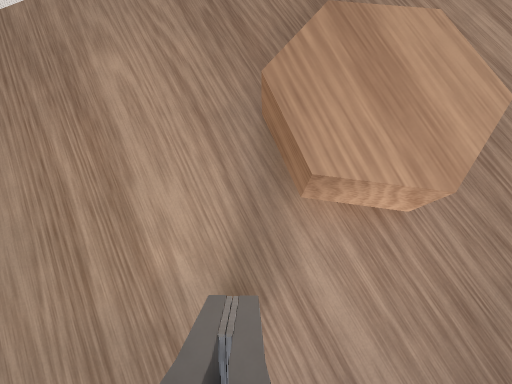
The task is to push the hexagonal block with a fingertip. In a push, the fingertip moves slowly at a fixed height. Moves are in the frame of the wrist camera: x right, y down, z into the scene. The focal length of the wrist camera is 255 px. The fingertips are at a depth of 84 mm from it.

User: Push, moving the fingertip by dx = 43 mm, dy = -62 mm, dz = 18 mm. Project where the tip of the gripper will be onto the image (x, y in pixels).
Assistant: (345, 143)

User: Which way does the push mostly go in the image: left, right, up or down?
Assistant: up

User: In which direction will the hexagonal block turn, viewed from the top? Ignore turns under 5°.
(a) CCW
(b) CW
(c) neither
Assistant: c
